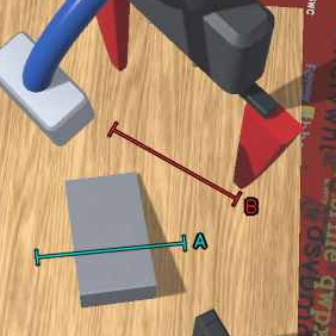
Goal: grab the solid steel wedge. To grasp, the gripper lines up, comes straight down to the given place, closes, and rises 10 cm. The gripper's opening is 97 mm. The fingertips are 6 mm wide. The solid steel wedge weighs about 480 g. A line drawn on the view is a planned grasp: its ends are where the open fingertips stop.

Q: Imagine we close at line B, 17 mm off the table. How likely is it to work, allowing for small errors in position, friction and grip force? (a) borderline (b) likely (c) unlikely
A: c
